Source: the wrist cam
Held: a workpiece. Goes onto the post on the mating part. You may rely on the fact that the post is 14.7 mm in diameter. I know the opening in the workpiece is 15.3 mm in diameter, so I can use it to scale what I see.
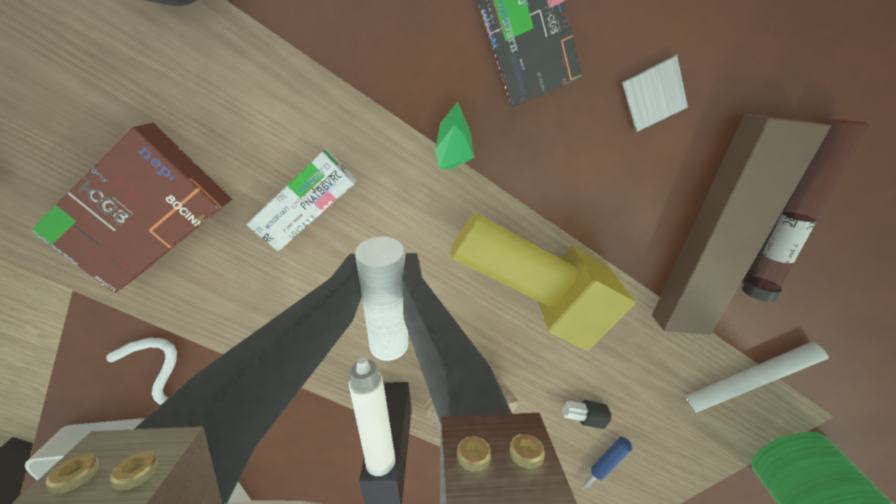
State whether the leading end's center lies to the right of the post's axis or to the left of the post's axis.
Right
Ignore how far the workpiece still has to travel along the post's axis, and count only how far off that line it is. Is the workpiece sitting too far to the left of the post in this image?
No
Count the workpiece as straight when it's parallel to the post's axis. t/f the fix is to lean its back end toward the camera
false
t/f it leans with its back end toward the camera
true
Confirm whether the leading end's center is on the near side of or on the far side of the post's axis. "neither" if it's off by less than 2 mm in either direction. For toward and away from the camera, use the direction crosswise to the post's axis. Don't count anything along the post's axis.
Near side
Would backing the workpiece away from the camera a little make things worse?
No
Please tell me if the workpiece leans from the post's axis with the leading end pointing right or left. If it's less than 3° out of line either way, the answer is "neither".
neither
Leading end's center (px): (389, 344)
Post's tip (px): (361, 360)
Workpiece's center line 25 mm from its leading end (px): (385, 308)
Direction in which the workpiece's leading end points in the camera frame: [-0.03, 0.79, 0.61]
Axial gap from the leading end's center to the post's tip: 15.1 mm
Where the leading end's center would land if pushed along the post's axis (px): (392, 367)
